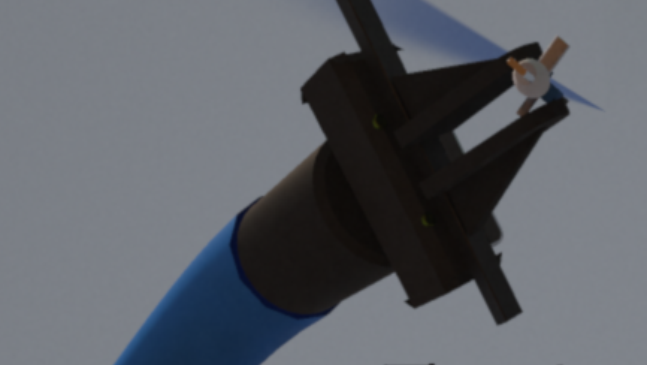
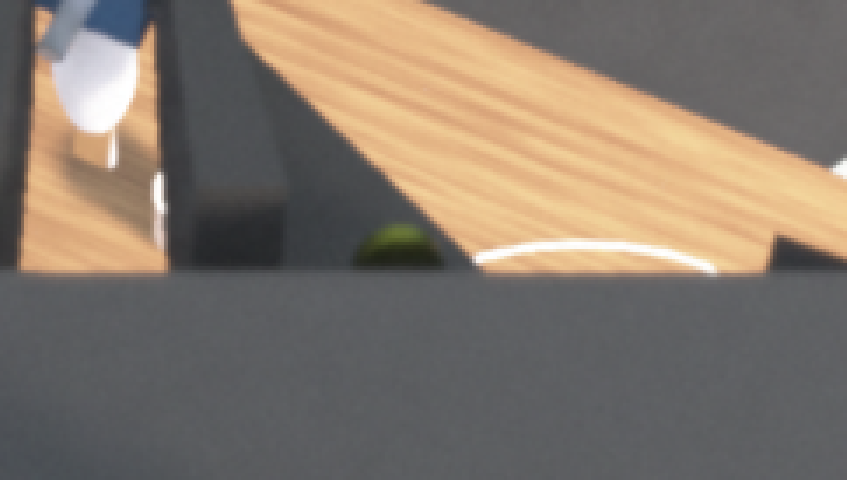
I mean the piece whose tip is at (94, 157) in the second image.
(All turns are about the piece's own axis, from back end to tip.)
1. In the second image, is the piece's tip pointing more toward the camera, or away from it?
away
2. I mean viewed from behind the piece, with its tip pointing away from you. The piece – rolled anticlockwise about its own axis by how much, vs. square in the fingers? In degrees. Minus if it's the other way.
-25
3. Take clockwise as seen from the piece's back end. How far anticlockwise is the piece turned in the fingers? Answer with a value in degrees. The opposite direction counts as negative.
-25
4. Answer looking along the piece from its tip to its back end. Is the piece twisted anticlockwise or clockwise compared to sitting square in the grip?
anticlockwise
